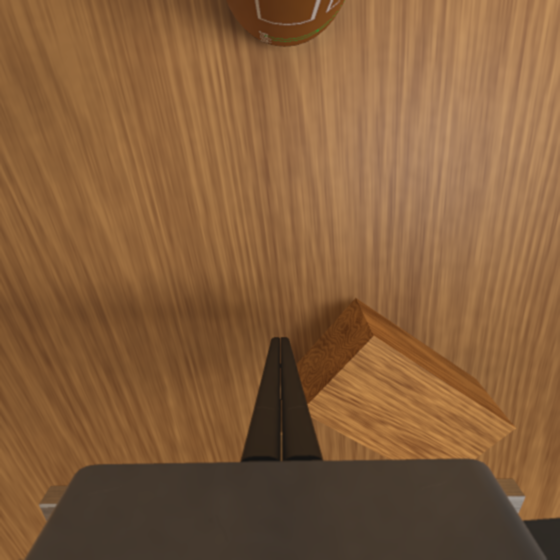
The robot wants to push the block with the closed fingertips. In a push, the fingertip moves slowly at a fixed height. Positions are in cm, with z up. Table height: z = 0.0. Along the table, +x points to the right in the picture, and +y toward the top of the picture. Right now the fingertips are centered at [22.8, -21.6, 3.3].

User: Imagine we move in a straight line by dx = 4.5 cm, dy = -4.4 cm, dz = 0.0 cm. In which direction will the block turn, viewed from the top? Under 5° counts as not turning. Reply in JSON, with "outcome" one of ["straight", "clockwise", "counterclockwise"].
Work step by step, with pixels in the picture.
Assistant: The push goes from [280, 339] to [360, 405].
In the picture, it goes mostly right.
The center of mass is at [398, 393]. Projected to the push's height, it's at [405, 409].
The push's line passes below the center of mass.
Pushing right, below the center of mass, turns it counterclockwise.
Answer: {"outcome": "counterclockwise"}
